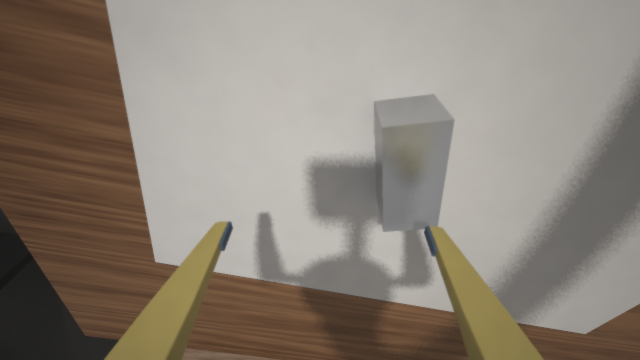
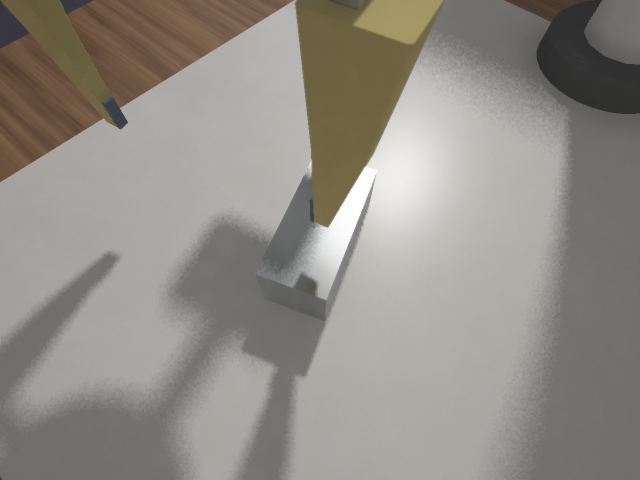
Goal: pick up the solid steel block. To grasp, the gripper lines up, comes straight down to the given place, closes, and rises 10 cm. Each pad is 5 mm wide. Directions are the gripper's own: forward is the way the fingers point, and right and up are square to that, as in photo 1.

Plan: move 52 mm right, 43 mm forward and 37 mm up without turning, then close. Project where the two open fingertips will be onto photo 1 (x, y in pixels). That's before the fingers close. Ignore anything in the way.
[340, 118] and [521, 120]

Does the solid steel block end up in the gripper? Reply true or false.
true

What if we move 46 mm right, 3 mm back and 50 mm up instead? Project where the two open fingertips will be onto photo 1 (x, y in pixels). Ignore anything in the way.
[327, 137] and [588, 141]

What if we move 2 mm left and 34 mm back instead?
[204, 287] and [443, 294]

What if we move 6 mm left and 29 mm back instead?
[197, 277] and [429, 283]

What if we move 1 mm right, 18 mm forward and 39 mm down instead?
[254, 246] and [404, 250]

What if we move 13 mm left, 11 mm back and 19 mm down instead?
[206, 268] and [394, 273]

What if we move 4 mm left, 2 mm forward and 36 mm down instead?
[237, 266] and [401, 270]

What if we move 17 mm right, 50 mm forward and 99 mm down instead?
[292, 264] and [403, 267]
